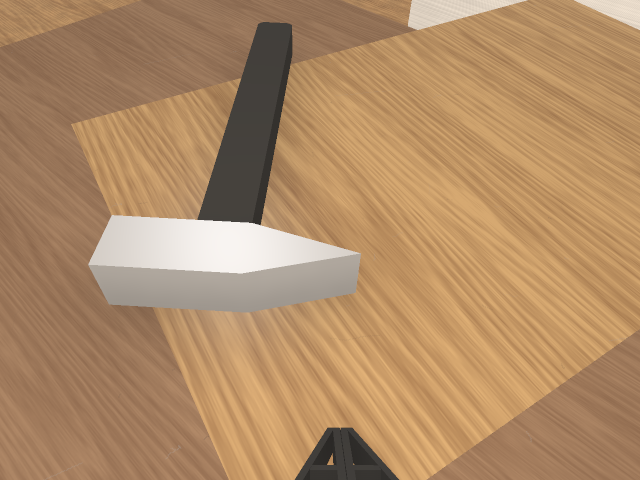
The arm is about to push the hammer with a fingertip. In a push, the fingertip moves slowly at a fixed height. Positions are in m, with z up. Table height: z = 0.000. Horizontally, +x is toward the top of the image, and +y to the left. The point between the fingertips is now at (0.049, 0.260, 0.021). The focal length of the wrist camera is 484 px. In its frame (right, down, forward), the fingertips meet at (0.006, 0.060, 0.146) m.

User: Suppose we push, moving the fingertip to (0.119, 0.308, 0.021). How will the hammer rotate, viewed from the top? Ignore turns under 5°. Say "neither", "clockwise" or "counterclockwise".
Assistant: neither

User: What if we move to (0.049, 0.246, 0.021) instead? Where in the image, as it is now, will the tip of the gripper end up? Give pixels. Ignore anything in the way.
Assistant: (386, 439)

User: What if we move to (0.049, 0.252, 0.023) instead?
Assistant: (368, 437)

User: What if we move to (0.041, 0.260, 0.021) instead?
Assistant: (340, 465)

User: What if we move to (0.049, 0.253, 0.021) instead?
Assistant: (363, 439)
